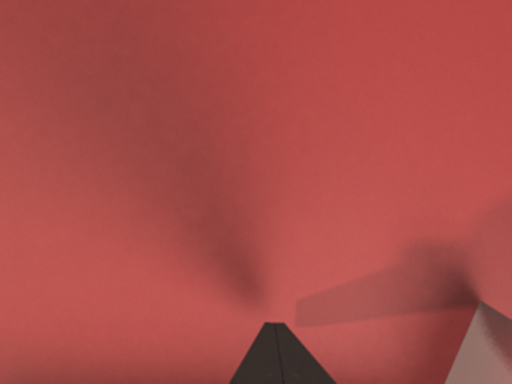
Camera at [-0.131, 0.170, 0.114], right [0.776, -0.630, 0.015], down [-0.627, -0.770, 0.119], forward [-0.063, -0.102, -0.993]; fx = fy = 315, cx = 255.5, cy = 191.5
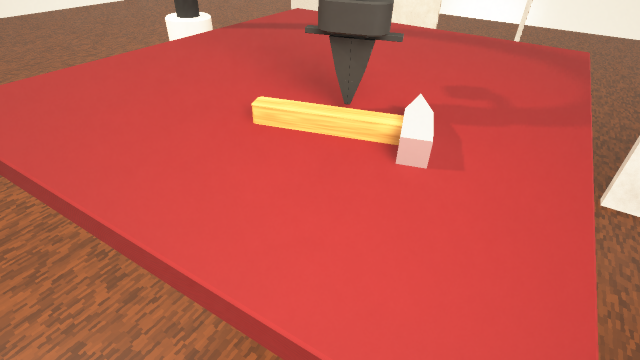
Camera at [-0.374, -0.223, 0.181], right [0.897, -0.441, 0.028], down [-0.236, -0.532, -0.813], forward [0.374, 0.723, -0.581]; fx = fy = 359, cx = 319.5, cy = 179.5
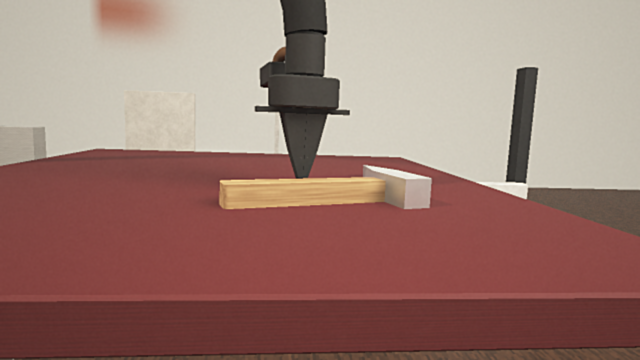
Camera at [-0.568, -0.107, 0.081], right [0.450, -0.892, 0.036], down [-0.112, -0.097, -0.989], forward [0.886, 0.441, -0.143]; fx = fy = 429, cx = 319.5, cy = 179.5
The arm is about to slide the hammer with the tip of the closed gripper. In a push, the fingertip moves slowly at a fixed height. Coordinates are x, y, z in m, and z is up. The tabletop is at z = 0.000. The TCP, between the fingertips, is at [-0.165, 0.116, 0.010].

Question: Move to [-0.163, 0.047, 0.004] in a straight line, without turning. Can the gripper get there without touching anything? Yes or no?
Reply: No
